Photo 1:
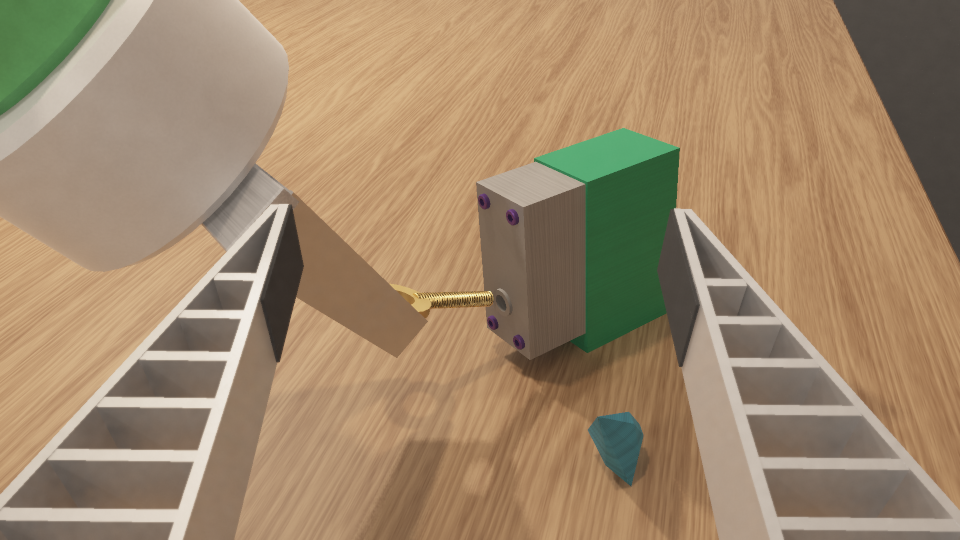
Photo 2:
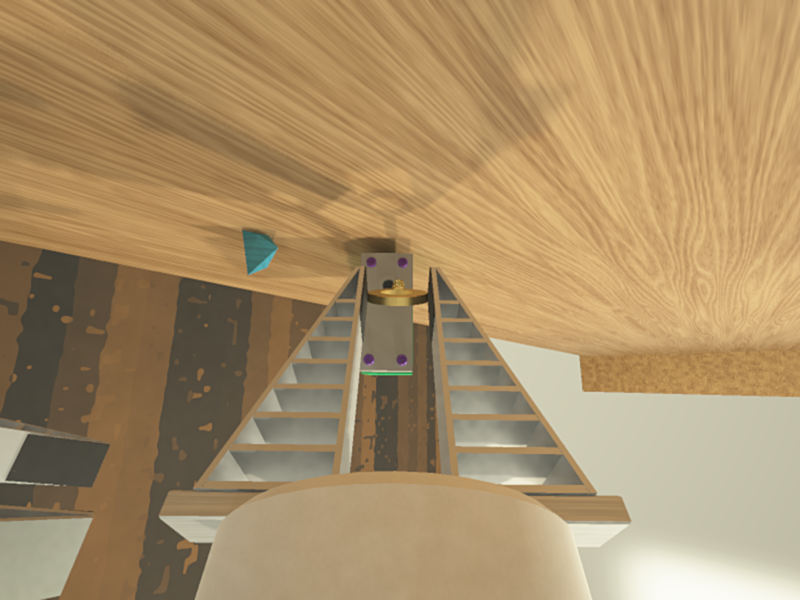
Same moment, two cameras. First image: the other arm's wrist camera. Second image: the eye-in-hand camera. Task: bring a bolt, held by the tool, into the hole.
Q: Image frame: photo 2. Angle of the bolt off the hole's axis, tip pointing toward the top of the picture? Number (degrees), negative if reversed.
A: 21

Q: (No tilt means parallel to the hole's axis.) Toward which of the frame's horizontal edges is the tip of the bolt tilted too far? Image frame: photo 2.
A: Toward the top edge
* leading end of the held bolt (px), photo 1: [489, 298]
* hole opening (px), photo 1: [501, 303]
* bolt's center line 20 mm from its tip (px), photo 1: [446, 300]
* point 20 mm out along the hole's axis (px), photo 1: [456, 322]
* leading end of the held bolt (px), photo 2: [398, 284]
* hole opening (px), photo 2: [388, 285]
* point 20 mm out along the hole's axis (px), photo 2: [387, 274]
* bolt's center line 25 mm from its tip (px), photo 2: [398, 291]
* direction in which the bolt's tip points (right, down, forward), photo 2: [0.02, -0.15, 0.99]
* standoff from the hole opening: 1.5 mm
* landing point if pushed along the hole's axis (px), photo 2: [398, 285]
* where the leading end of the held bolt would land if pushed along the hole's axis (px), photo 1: [492, 297]
